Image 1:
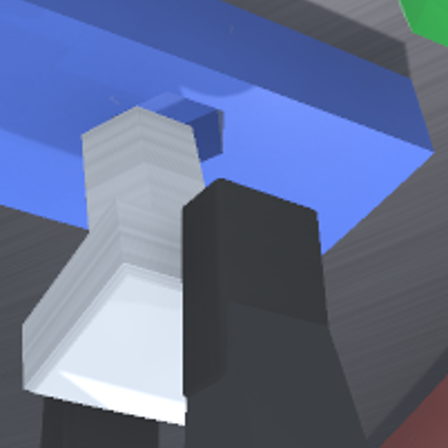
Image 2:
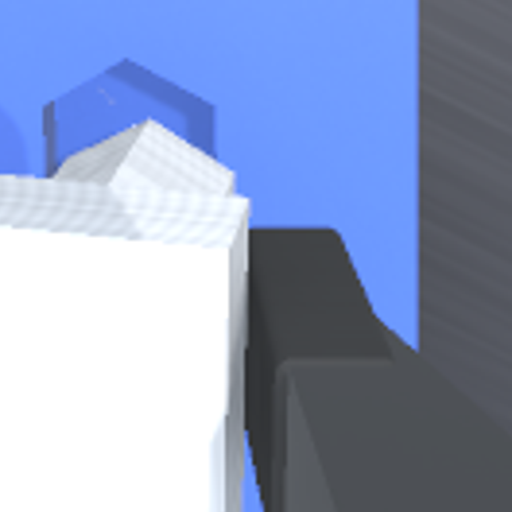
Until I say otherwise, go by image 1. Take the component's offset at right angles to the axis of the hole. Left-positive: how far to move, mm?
-5.0 mm
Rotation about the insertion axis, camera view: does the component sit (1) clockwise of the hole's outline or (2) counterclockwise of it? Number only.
1
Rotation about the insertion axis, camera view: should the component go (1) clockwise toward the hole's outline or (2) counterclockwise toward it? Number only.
2
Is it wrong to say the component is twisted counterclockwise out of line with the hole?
Yes
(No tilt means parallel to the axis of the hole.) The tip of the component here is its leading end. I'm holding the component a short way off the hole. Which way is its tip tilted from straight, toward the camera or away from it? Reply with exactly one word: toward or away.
away
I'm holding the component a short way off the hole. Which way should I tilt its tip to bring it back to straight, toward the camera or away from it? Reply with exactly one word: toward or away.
toward
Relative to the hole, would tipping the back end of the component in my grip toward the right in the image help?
No
